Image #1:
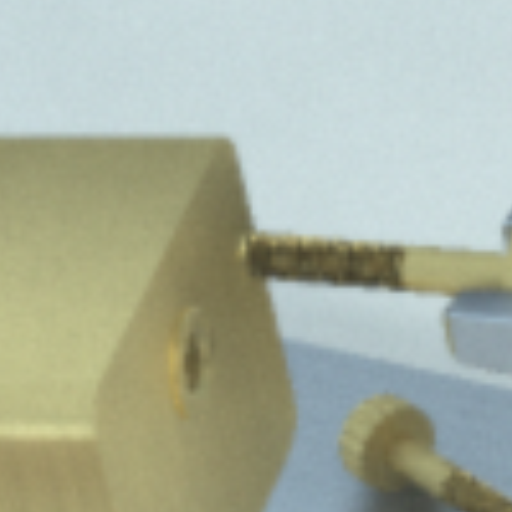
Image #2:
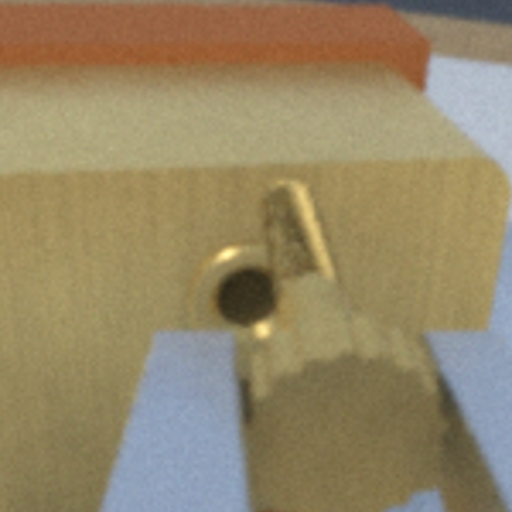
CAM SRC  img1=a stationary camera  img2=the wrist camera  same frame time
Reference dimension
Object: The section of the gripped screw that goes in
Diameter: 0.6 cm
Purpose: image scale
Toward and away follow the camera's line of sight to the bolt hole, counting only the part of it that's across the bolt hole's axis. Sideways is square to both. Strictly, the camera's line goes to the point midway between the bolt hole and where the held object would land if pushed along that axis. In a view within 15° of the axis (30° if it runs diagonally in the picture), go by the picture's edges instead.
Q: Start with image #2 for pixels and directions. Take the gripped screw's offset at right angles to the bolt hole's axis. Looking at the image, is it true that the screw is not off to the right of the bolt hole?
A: No
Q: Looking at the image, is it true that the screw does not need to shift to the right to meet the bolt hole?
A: Yes
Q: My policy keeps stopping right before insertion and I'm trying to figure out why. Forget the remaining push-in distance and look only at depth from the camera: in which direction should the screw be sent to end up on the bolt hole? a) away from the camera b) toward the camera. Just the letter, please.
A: a
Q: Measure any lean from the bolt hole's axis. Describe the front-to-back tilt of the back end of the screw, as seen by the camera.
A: Leaning toward the camera
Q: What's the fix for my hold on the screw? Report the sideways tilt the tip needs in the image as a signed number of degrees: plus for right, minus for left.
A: -7°
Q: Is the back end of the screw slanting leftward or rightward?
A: It slants leftward.
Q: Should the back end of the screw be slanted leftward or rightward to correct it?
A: It should be slanted rightward.
